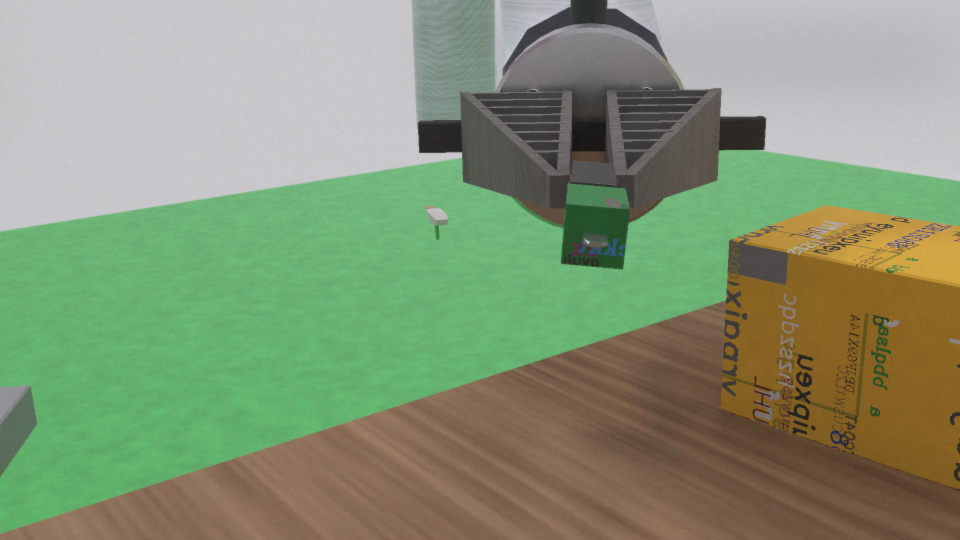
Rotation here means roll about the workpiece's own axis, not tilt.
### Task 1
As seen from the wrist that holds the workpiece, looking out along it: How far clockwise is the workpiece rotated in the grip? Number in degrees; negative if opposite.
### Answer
-5
